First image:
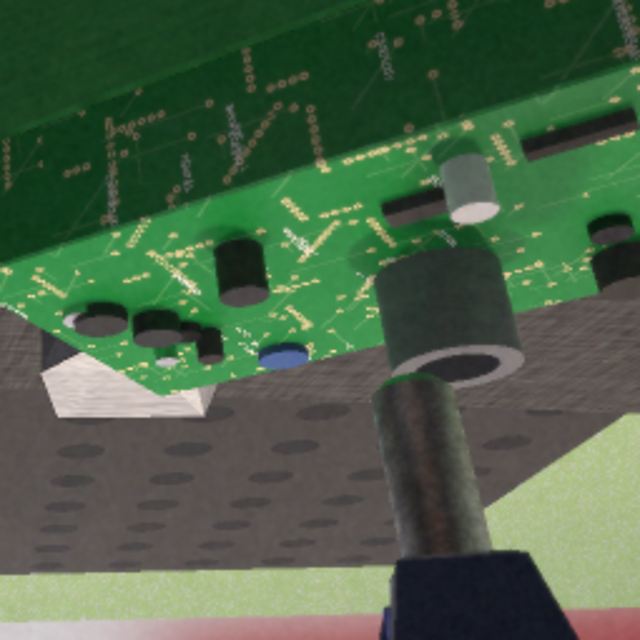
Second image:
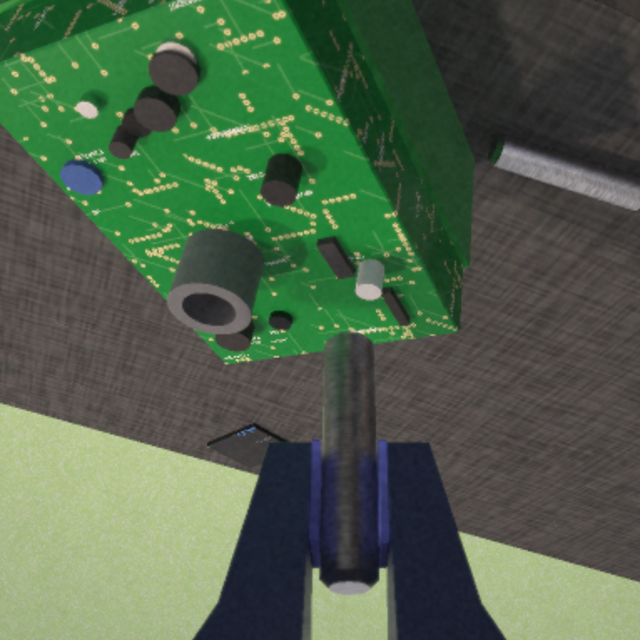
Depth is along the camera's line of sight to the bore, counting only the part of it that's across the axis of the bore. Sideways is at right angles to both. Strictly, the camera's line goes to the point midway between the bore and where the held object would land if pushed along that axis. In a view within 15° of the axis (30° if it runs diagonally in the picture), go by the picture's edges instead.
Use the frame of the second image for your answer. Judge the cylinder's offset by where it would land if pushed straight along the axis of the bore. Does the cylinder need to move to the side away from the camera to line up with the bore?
Yes
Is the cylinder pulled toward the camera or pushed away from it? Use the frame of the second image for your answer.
pulled
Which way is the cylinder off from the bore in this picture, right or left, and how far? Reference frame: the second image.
Right, 24.6 mm
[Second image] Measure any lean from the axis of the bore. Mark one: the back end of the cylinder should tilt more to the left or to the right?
left
